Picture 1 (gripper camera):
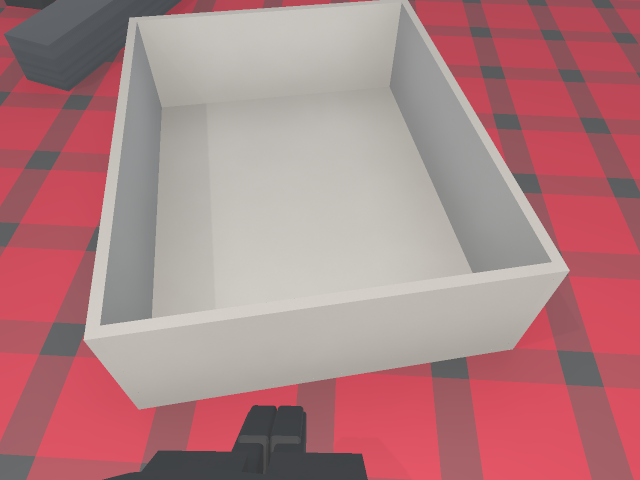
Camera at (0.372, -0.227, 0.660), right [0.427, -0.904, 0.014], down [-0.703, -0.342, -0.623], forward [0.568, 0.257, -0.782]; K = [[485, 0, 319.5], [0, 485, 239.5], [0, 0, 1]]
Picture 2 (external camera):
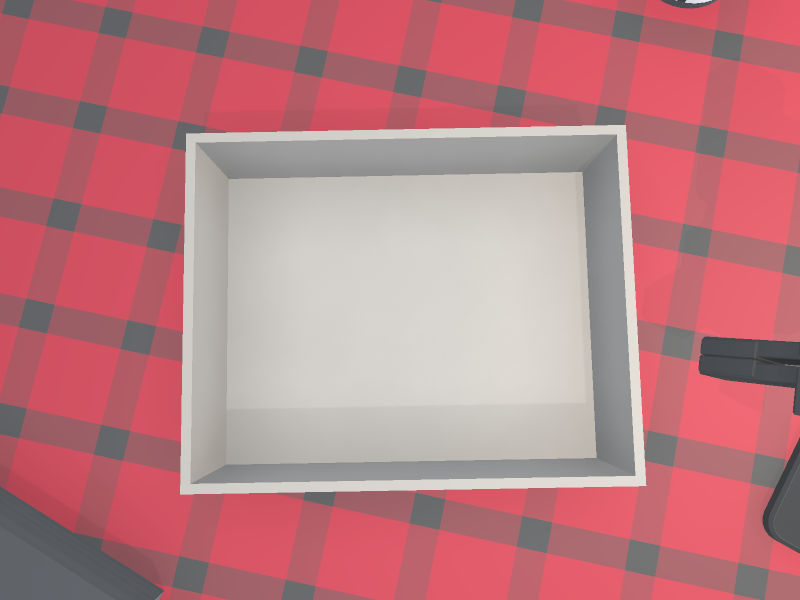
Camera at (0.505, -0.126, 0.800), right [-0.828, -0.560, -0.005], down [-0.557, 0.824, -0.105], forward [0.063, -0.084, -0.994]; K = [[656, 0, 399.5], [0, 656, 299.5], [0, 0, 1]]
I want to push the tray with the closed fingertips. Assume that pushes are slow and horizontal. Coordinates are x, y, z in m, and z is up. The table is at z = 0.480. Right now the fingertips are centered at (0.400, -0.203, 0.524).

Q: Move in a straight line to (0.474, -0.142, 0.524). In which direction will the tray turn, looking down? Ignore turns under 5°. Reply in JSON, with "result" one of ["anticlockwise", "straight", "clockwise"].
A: {"result": "clockwise"}

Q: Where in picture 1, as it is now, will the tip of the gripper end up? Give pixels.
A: (229, 197)

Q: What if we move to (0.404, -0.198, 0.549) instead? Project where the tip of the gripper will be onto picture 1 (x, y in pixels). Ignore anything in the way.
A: (259, 395)

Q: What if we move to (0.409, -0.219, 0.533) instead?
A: (349, 438)

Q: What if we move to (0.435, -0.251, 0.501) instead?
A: (467, 436)

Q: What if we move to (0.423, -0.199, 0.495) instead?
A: (304, 409)

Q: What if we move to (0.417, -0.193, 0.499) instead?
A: (277, 411)

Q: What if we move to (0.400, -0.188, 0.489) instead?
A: (241, 462)

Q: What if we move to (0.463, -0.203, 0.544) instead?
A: (372, 239)
